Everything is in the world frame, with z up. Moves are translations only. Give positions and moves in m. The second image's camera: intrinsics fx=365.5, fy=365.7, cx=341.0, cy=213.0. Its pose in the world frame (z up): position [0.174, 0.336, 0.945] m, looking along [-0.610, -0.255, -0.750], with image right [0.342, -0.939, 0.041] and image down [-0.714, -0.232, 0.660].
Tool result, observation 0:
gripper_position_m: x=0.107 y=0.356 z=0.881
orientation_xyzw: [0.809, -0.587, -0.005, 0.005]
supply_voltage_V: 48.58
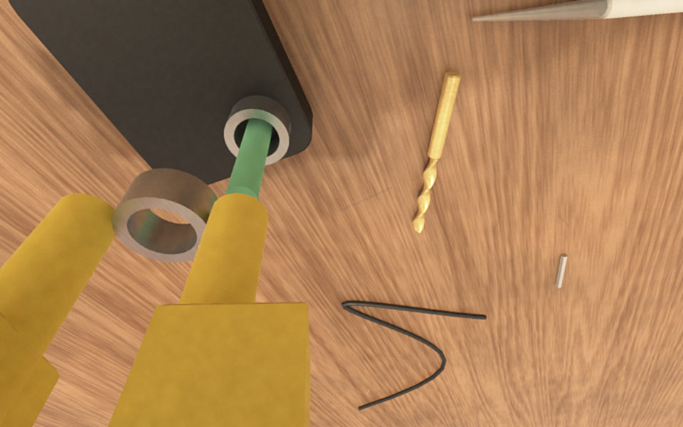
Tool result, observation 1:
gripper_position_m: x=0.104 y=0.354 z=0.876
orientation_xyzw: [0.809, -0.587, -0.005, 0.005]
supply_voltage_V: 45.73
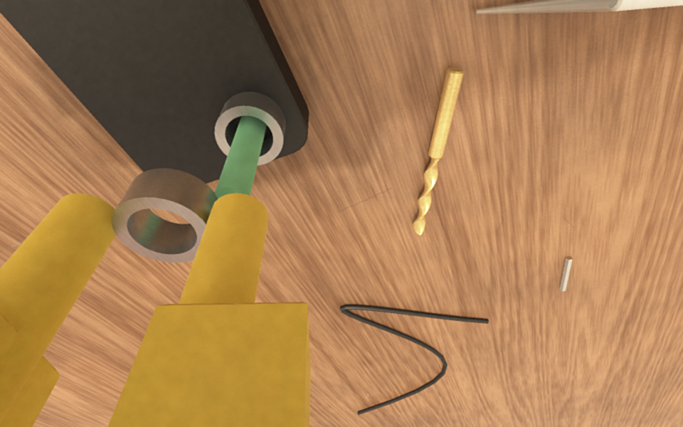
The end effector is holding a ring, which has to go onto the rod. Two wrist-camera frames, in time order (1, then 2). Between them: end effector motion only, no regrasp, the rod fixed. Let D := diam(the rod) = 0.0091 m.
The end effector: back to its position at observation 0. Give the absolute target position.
x=0.107 y=0.356 z=0.881

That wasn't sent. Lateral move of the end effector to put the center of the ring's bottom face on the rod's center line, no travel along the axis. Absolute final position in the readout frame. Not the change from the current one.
x=0.108 y=0.341 z=0.876
